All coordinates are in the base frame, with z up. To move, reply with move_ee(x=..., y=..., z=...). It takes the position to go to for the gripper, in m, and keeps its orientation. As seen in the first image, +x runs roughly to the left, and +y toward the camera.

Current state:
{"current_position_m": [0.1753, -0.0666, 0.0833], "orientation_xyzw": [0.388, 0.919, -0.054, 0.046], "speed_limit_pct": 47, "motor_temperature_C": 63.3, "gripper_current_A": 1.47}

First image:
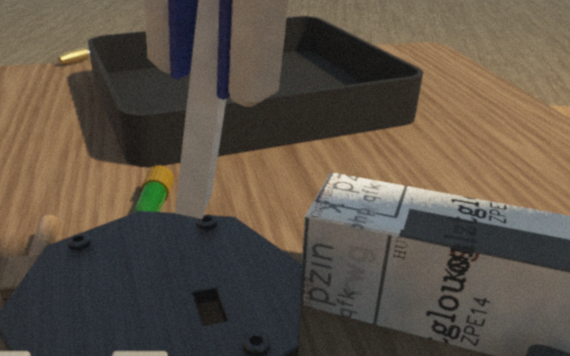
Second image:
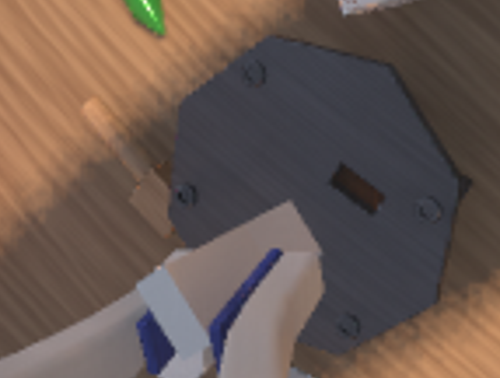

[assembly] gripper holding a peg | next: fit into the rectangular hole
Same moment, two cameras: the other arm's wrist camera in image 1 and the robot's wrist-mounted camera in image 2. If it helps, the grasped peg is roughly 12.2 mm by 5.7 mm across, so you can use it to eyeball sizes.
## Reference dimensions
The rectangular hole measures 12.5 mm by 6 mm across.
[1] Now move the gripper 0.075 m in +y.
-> move_ee(x=0.1753, y=0.0084, z=0.0833)

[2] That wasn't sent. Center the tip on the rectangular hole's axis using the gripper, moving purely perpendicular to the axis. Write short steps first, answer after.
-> Now at [0.1753, -0.0666, 0.0833]
Move by [-0.0021, 0.0004, 0.0000]
x: 0.1753 - 0.0021 = 0.1732
y: -0.0666 + 0.0004 = -0.0662
z: 0.0833 + 0.0000 = 0.0833
Final answer: move_ee(x=0.1732, y=-0.0662, z=0.0833)

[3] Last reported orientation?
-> [0.388, 0.919, -0.054, 0.046]
